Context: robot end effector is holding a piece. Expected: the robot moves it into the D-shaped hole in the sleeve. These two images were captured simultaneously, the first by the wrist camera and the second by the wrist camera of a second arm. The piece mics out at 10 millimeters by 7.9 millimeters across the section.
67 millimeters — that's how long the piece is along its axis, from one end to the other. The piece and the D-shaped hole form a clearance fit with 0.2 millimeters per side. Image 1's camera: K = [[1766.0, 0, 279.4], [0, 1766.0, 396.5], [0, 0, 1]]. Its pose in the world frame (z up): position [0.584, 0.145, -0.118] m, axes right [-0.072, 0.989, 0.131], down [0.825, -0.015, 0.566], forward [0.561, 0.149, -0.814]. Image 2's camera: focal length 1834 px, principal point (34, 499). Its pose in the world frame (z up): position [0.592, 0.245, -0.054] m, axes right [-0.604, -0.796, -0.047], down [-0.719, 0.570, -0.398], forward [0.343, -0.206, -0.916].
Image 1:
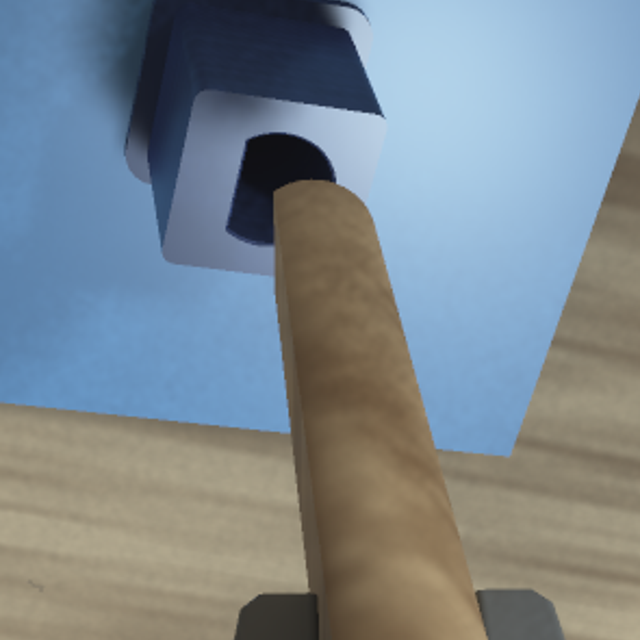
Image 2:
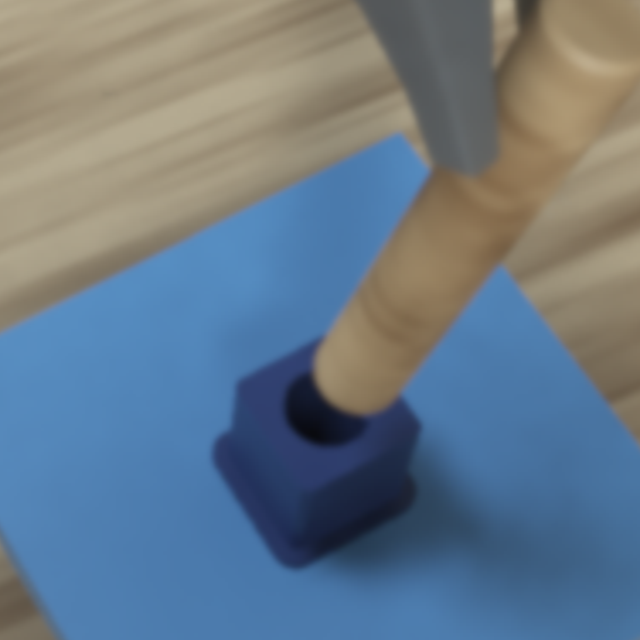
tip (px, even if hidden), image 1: (310, 238)
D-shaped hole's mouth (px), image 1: (273, 190)
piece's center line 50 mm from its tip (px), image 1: (371, 586)
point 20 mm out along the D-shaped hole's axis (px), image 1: (307, 315)
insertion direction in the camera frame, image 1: [-0.13, -0.57, 0.81]
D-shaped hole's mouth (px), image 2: (328, 406)
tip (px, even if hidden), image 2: (357, 373)
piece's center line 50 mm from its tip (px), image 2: (525, 132)
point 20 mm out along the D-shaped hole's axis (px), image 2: (346, 323)
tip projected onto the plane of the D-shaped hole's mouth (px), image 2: (342, 431)
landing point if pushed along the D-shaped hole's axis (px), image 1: (285, 152)
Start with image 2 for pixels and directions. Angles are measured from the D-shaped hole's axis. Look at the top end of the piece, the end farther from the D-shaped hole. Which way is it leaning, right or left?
Right
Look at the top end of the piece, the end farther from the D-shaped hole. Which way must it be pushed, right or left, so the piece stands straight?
Left
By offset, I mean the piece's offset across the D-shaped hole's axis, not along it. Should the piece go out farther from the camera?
Yes
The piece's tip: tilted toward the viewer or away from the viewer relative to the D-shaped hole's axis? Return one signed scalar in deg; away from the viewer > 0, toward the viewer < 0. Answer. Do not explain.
1
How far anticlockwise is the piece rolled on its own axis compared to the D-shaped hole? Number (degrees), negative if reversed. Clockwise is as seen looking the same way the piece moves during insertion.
13
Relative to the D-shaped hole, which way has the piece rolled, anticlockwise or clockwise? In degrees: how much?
anticlockwise, 13 degrees
